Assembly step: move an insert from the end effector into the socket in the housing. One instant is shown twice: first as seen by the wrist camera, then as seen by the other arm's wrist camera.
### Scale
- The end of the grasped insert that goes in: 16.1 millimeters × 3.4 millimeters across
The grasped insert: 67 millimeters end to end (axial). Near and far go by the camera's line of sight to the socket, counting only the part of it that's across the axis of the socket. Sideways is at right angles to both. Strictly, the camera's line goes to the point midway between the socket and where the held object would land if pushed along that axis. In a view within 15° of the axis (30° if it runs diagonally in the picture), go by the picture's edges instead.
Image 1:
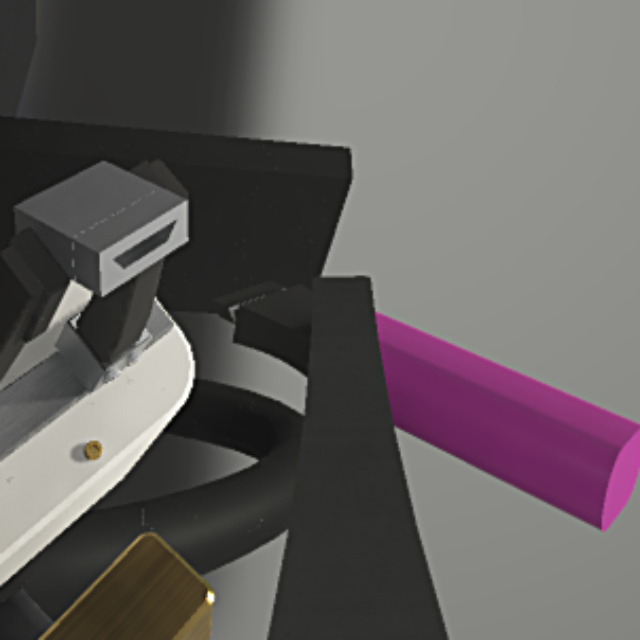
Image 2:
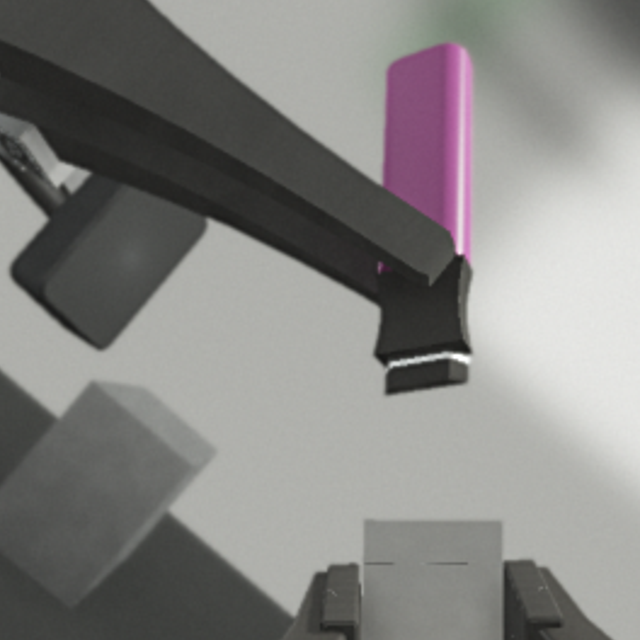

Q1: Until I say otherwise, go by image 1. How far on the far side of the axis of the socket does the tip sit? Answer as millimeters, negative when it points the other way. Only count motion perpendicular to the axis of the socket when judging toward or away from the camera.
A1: -3
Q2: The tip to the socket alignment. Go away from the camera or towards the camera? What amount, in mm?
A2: away, 3 mm
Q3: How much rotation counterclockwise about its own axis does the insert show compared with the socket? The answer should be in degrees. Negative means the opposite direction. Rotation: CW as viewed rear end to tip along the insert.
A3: -18.3
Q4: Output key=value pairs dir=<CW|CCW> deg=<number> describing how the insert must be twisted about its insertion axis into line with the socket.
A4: dir=CCW deg=18.3
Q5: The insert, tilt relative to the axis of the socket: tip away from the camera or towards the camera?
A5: away
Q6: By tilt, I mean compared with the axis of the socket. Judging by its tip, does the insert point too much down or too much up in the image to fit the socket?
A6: down
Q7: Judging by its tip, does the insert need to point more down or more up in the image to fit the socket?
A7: up
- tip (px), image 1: (239, 298)
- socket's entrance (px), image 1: (146, 246)
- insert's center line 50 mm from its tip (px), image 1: (508, 423)
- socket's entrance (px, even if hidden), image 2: (433, 525)
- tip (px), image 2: (422, 387)
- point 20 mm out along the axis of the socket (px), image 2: (434, 411)
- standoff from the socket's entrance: 25 mm
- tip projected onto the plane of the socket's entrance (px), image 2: (419, 527)
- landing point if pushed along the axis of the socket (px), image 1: (136, 244)
